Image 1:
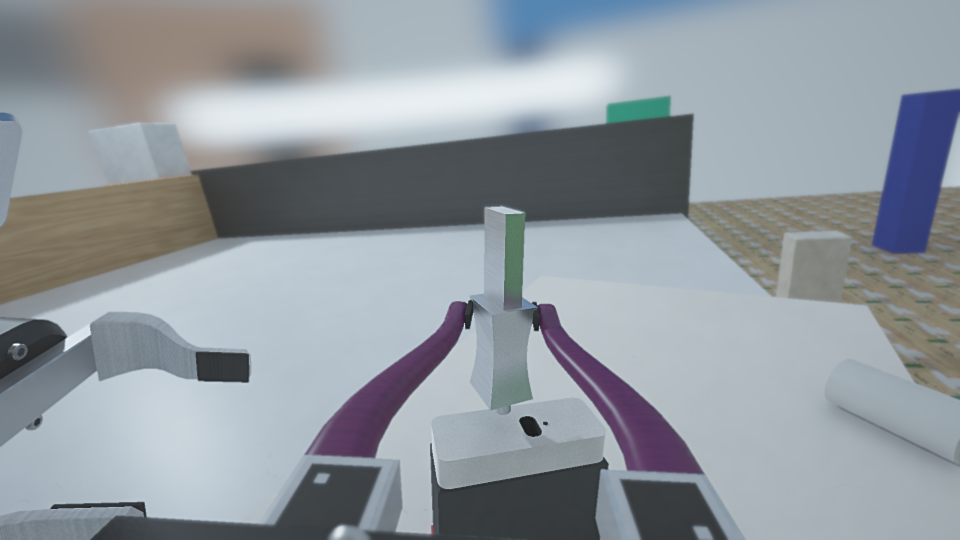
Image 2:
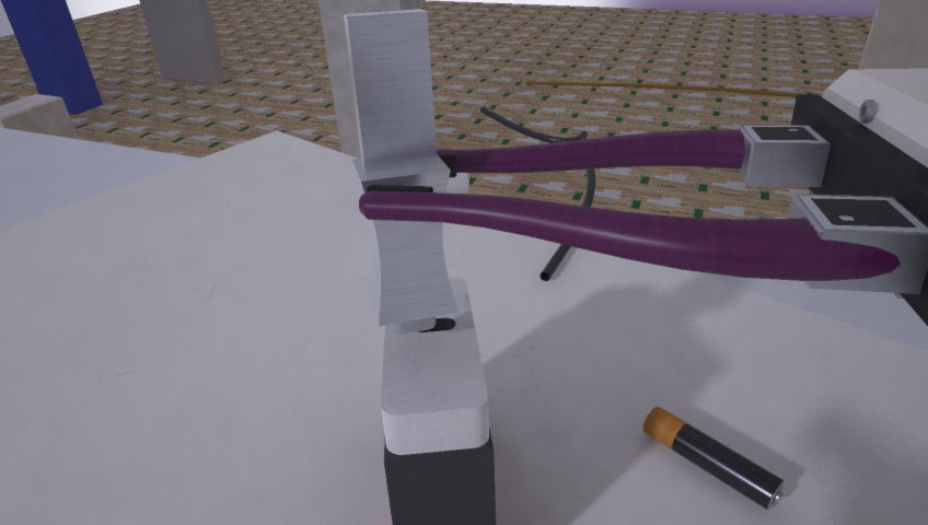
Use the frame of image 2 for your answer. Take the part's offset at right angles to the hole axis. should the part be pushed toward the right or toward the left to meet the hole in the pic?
toward the right
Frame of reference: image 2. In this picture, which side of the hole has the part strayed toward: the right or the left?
It has strayed toward the left.
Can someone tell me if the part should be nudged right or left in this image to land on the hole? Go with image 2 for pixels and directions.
It should be nudged right.
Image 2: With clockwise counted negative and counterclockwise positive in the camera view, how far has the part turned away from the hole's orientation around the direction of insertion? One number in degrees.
+10°
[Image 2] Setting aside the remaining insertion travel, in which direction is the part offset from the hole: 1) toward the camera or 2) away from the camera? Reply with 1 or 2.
1
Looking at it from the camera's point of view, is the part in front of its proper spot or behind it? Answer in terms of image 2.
front
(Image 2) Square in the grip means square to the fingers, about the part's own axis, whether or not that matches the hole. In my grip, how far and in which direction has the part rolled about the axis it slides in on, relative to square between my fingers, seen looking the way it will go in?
27° counterclockwise
